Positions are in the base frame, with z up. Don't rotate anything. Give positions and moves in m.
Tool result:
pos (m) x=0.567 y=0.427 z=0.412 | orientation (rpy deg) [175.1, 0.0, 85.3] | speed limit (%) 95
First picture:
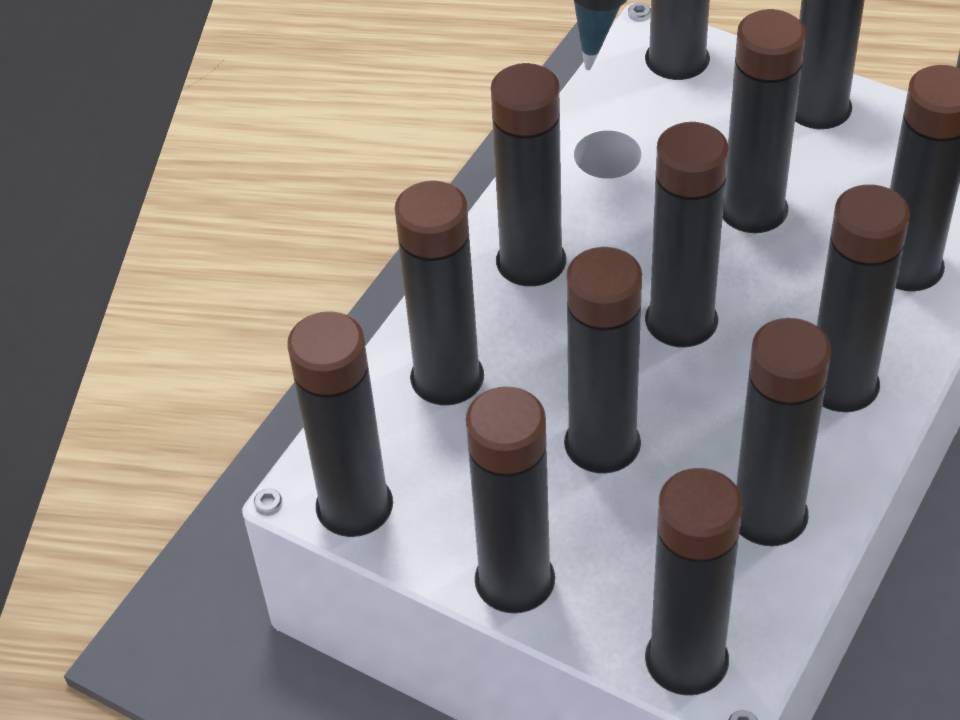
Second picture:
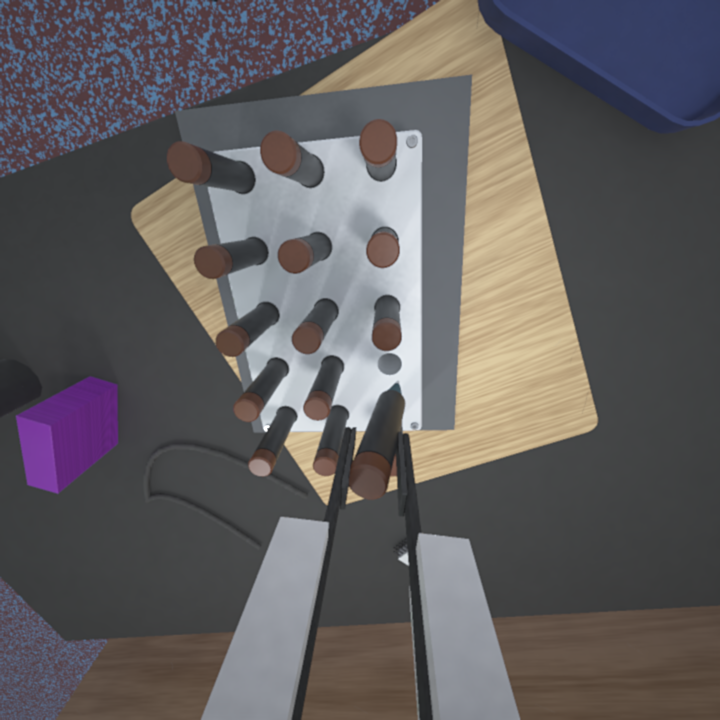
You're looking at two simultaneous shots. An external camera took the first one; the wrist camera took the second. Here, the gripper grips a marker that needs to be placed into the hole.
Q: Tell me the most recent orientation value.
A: [175.1, 0.0, 85.3]
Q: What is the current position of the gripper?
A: x=0.567 y=0.427 z=0.412
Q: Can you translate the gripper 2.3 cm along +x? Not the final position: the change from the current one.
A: x=0.023 y=0.000 z=0.000
